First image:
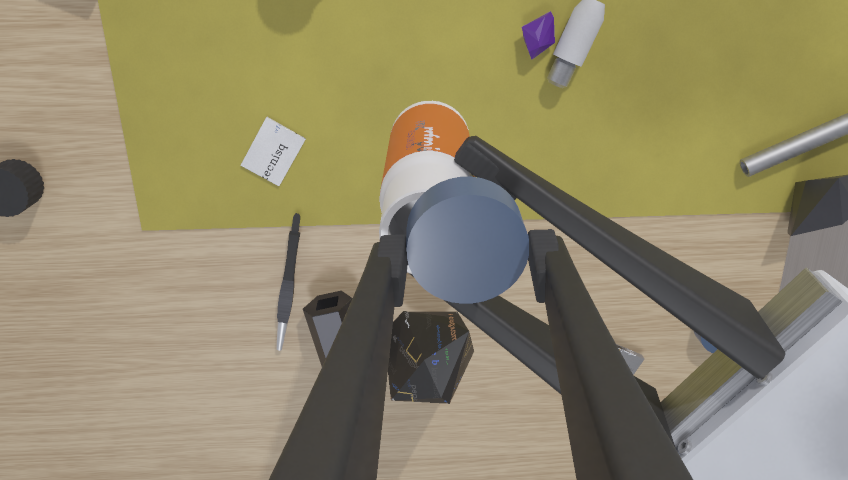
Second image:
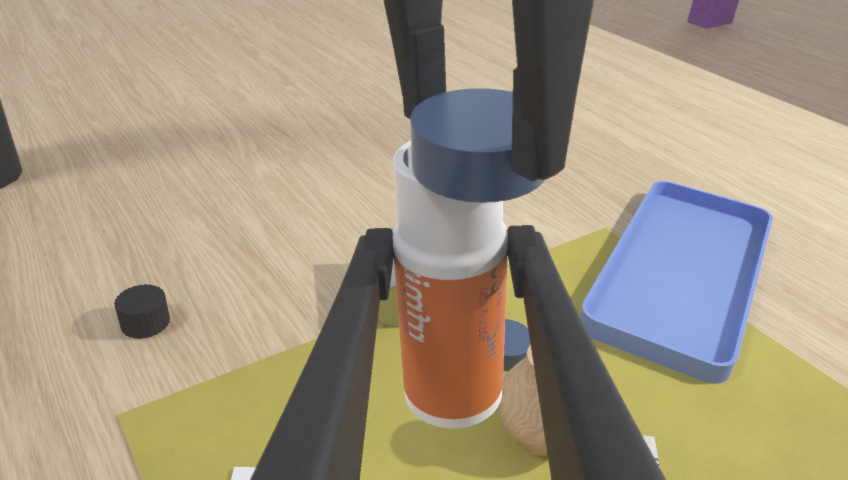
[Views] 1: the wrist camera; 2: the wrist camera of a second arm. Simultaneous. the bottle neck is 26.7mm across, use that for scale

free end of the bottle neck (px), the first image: [428, 235]
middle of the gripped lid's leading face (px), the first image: [464, 229]
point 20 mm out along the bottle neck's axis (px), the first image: [427, 271]
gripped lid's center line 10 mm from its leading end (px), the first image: [467, 247]
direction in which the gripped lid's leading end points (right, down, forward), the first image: [-0.02, -0.46, 0.89]
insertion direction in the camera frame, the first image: [0.01, -0.46, 0.89]
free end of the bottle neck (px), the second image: [448, 155]
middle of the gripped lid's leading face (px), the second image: [479, 166]
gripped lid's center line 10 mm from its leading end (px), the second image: [481, 126]
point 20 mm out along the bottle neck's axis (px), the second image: [446, 75]
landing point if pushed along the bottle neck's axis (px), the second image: [479, 169]
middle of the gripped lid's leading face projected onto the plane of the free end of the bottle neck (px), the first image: [464, 228]
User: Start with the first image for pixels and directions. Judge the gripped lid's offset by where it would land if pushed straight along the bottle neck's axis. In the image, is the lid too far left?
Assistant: No
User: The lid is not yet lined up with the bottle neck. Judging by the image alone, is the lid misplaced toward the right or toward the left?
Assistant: Toward the right
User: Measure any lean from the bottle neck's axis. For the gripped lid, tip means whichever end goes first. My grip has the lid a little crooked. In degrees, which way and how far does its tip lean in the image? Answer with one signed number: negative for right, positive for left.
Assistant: 2°
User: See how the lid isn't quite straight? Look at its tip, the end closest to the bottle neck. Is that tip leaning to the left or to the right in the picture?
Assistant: Left
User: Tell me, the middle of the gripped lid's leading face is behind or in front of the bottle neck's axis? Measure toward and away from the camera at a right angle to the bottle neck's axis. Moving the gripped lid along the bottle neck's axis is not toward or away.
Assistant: in front
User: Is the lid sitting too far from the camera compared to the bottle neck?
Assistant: No
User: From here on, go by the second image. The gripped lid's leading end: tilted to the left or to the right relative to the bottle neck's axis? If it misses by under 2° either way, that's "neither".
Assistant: neither
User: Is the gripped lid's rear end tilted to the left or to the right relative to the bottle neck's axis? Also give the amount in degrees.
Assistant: 1° right
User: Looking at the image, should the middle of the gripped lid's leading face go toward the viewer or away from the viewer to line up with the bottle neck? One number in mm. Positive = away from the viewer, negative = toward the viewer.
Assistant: 6.8
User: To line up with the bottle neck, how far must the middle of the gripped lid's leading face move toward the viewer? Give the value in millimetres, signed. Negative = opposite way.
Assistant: -6.8
